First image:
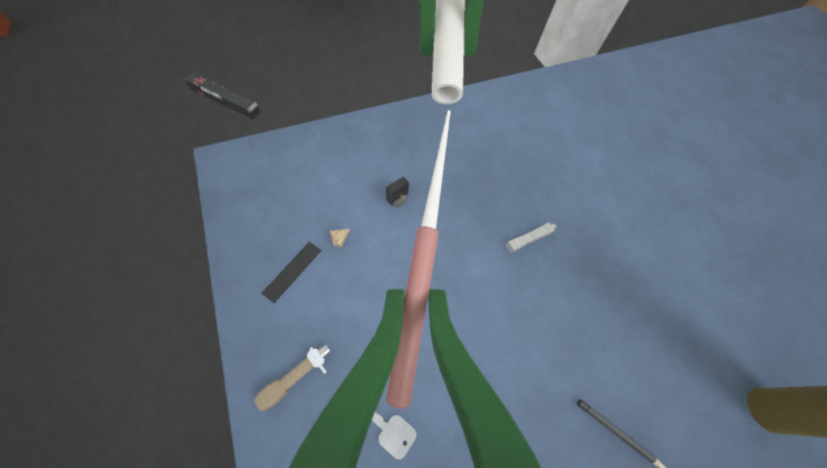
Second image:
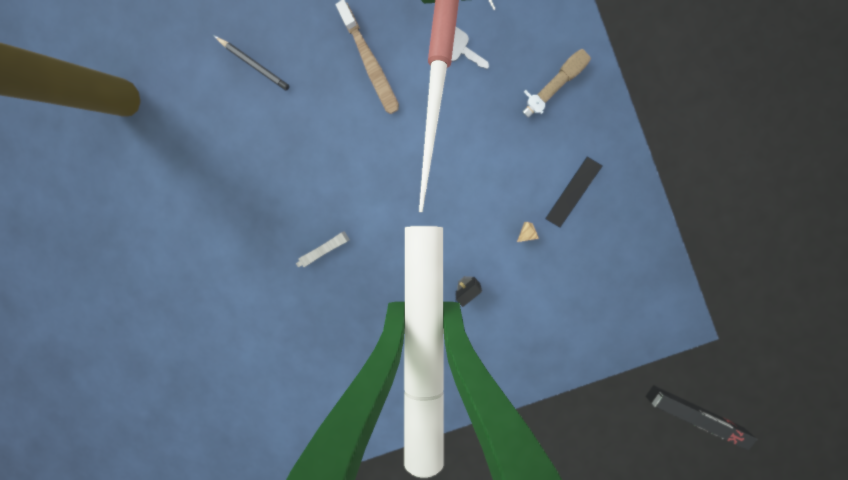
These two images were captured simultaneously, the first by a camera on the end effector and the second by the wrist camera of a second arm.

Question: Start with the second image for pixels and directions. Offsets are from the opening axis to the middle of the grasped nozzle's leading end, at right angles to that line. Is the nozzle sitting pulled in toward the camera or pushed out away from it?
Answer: Pushed out away from the camera, 3.2 mm.
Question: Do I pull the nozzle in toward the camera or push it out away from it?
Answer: Pull it in toward the camera, 3.2 mm.
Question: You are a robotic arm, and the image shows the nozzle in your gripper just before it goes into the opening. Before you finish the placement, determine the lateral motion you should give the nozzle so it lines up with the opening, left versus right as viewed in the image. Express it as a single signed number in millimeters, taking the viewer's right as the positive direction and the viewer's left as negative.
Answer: +1.1 mm
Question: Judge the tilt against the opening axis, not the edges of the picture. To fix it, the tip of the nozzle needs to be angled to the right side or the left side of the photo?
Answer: It needs to be angled to the right side.
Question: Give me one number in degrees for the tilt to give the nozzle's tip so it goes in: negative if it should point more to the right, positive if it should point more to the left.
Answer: -7°
